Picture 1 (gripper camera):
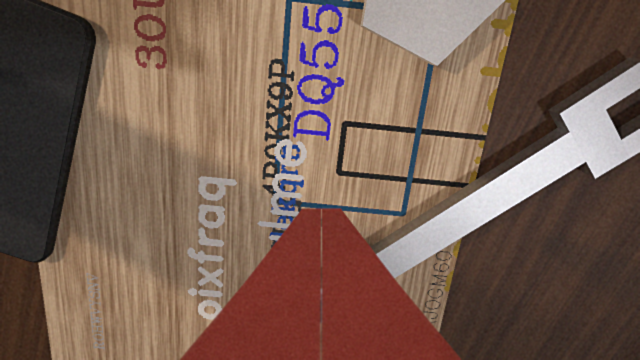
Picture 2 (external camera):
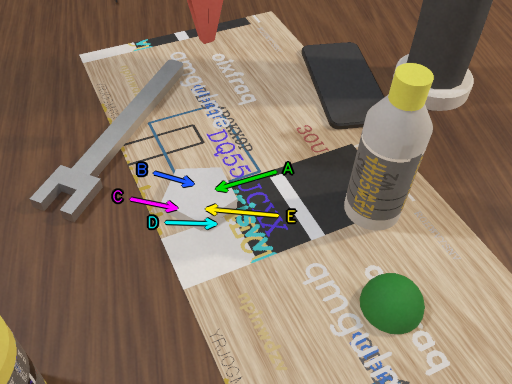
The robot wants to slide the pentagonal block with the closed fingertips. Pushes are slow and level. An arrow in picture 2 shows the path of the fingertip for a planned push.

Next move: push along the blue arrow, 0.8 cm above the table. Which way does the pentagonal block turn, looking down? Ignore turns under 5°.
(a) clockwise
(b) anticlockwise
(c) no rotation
a

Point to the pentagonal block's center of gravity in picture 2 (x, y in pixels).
(199, 195)
